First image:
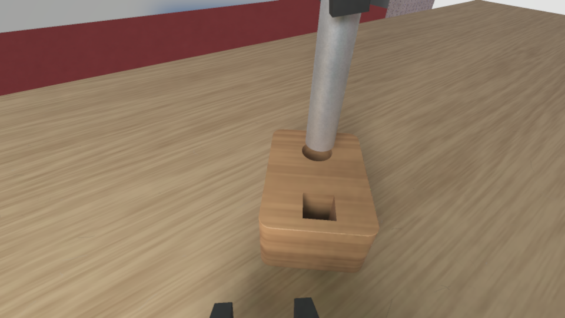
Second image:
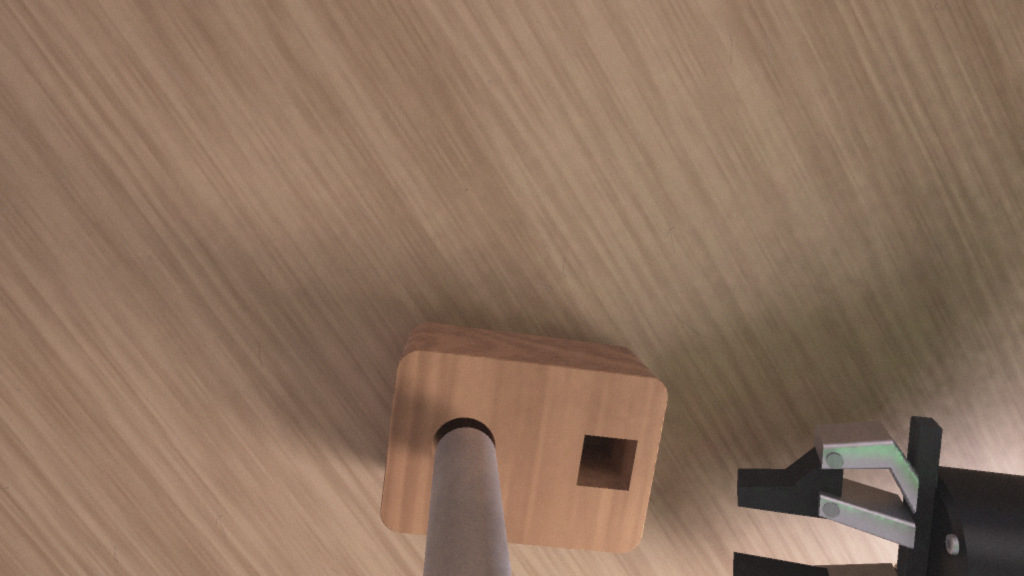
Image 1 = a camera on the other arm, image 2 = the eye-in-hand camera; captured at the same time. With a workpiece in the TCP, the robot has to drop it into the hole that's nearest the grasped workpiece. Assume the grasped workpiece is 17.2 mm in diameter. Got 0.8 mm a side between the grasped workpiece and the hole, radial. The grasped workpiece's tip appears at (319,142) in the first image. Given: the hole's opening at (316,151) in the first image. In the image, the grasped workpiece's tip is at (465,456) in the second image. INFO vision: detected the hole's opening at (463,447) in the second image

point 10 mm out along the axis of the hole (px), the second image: (463,462)
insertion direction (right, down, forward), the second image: [-0.06, -0.16, 0.98]
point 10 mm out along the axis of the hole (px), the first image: (318,138)
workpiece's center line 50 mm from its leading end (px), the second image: (467,564)

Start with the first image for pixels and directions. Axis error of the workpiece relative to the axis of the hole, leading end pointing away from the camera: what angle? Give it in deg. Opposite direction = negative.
1
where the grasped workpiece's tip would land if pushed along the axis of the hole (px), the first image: (318,151)
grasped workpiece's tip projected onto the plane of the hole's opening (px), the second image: (465,445)
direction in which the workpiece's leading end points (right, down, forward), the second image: [-0.08, -0.16, 0.98]

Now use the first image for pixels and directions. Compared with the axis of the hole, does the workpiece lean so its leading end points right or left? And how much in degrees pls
0 degrees
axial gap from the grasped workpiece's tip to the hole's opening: 7.5 mm

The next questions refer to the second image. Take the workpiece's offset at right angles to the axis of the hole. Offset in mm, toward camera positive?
0.8 mm

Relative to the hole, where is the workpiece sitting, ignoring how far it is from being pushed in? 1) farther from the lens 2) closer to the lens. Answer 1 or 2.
2
